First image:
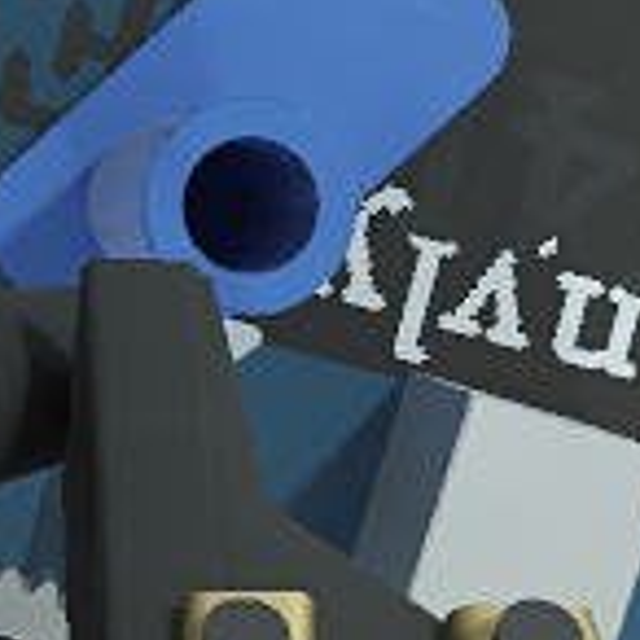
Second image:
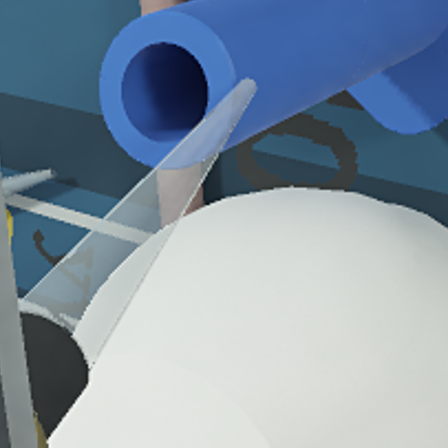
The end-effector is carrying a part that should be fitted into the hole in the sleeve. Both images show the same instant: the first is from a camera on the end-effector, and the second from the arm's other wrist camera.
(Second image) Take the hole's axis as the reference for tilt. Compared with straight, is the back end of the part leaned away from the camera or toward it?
Away from the camera

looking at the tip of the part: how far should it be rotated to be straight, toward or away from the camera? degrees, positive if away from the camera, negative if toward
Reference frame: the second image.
+7°

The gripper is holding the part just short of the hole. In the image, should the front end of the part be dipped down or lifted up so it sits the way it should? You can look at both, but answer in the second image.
down

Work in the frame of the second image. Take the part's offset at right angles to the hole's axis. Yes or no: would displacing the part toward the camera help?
No

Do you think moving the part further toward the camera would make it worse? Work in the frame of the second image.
Yes
